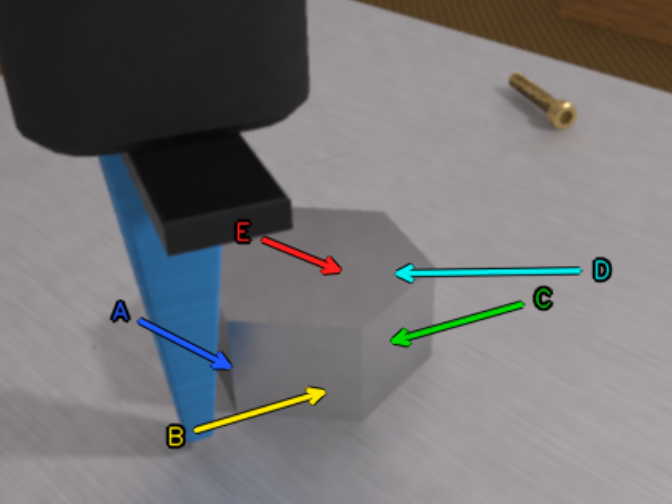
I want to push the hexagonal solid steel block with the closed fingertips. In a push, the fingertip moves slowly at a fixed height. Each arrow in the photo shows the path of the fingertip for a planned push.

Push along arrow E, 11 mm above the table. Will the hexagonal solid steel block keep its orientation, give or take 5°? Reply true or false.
false
